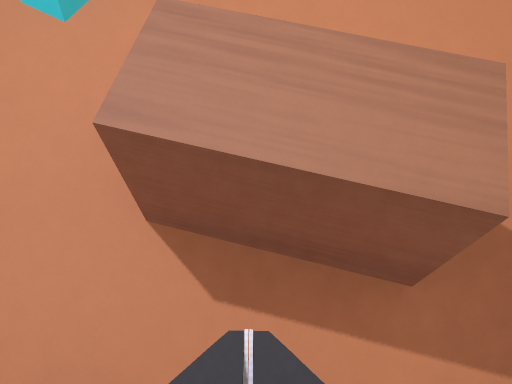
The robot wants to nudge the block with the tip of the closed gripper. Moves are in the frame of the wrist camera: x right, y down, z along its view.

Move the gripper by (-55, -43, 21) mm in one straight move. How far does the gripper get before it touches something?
All the way

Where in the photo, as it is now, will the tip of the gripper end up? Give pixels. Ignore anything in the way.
(86, 193)

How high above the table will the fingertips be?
61 mm
